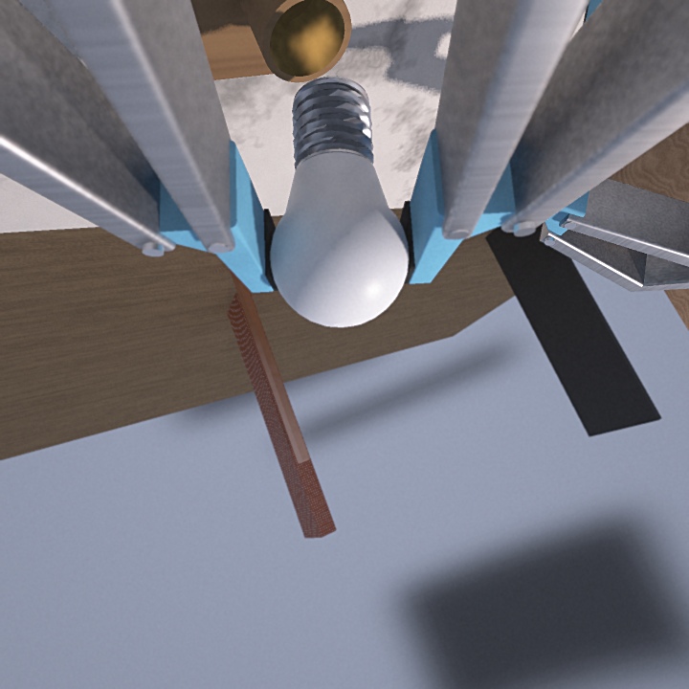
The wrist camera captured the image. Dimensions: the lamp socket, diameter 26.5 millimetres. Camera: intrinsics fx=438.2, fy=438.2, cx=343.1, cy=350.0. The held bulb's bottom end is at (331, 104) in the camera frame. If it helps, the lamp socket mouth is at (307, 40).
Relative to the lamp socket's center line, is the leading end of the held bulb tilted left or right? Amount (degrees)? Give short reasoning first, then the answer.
Leading end at (331, 104)
50 mm back along its center line: (339, 248)
If it were straight, that would be at (390, 232)
The difference has a component of 53.7 px left
At about 3.31 px/mm, that's 53.7 / 3.31 = 16.2 mm
Its tail end leans asin(16.2 / 50) = 19° that way, so its leading end points right
Answer: Right, 19°

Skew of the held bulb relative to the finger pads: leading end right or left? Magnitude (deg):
0°

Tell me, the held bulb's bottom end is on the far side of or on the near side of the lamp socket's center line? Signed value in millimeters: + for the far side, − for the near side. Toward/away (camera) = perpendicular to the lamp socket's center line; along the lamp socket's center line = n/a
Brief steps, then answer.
Leading end at (331, 104), lamp socket at (307, 40)
Gap along the axis ≈ 23.7 mm
Pushed straight in, it lands at (306, 50)
Its miss has a component of 7.1 px to the far side
Scale that way ≈ 2.58 px/mm
Offset = 7.1 / 2.58 = 2.8 mm
Answer: 2.8

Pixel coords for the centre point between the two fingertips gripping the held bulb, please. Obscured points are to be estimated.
(339, 256)

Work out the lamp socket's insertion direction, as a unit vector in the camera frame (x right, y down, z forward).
[-0.37, -0.90, 0.23]

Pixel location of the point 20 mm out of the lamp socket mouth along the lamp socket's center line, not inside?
(329, 86)

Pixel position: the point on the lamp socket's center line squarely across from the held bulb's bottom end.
(333, 95)
